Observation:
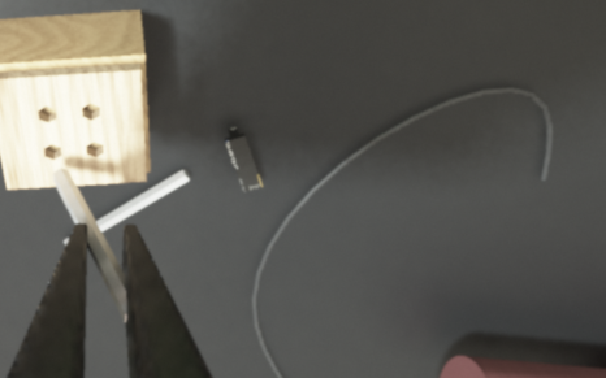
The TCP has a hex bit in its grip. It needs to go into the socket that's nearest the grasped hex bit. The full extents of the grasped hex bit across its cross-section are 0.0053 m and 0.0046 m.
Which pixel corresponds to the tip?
(60, 174)
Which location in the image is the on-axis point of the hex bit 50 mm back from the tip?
(121, 291)
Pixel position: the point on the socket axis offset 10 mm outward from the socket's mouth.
(50, 172)
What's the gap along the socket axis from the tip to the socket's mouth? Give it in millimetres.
7.8 mm
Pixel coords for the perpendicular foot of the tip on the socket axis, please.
(51, 168)
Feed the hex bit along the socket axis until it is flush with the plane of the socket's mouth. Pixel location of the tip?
(61, 158)
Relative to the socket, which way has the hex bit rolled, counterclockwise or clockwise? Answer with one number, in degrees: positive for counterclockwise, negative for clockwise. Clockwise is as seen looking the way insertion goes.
-6
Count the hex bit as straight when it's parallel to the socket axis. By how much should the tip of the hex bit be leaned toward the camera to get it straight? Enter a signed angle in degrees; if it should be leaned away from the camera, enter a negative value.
4°
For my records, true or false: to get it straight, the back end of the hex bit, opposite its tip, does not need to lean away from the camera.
False
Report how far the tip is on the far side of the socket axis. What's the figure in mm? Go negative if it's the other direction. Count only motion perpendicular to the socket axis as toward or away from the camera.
2.0
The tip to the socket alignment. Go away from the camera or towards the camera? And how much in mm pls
towards, 2.0 mm
